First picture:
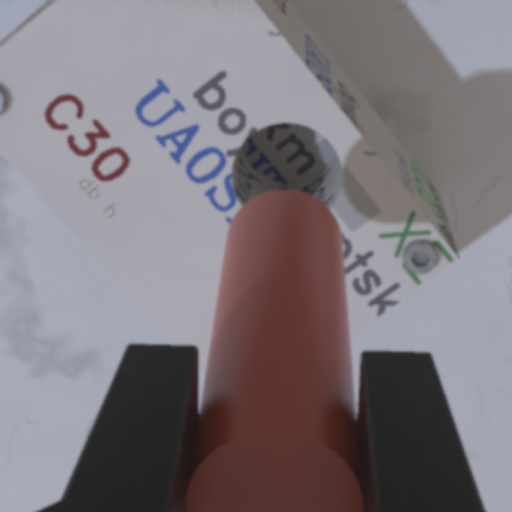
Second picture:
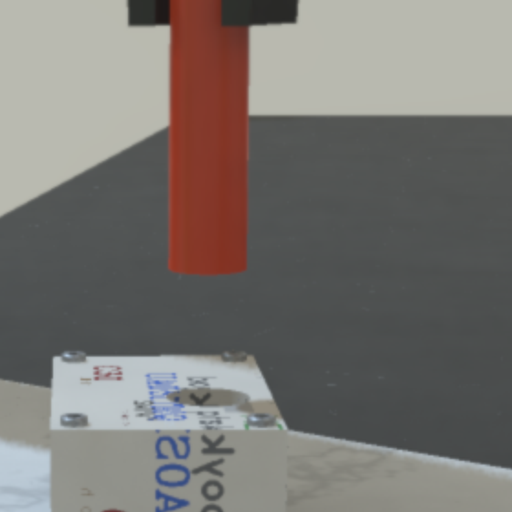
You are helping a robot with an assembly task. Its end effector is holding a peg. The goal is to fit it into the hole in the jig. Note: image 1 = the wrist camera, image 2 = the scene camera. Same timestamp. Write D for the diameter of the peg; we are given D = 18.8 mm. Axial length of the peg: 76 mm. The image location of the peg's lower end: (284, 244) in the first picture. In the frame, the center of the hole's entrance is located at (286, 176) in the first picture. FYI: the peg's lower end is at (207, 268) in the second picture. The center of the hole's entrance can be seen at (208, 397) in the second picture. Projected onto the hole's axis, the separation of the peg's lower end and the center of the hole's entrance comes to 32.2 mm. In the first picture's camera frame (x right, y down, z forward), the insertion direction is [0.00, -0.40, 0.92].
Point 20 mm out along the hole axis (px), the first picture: (285, 213)
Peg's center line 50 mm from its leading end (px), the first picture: (278, 392)
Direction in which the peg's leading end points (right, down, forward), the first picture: [0.00, -0.40, 0.92]
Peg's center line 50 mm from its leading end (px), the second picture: (209, 61)
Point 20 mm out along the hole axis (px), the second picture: (209, 317)
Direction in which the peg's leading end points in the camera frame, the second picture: [0.03, 0.98, 0.19]
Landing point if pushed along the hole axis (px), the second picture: (206, 397)
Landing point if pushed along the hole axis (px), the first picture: (286, 180)
